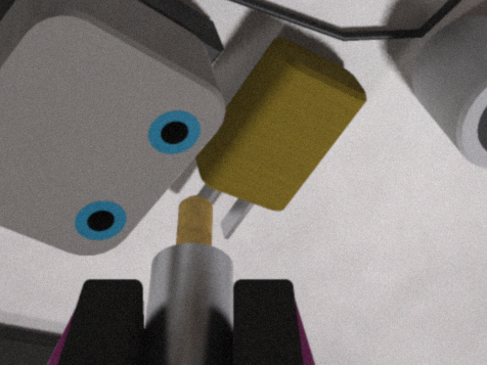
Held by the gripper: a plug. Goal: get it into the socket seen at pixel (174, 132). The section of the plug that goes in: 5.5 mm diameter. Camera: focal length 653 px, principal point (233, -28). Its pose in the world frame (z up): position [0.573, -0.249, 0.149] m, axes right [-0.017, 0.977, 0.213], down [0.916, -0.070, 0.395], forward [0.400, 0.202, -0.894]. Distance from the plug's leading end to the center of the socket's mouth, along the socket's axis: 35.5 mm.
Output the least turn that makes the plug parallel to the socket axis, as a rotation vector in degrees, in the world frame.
[-12, -11, 0]
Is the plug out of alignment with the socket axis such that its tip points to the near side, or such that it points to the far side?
Near side
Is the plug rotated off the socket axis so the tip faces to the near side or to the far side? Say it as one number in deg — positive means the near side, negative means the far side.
9
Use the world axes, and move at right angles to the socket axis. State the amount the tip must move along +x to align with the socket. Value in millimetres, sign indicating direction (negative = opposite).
13
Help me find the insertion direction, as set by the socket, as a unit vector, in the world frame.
[0.00, 0.00, -1.00]
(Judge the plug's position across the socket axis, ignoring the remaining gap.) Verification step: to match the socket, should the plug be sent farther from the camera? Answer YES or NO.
YES
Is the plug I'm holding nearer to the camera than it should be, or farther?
It's nearer than it should be.
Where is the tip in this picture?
(196, 202)
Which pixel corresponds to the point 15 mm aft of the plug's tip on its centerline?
(191, 293)
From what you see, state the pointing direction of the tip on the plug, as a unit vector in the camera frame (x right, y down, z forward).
[0.00, -0.57, 0.82]
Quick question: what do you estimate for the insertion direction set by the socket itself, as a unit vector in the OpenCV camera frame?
[-0.21, -0.39, 0.89]
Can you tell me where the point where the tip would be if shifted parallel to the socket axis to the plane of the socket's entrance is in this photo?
(168, 83)
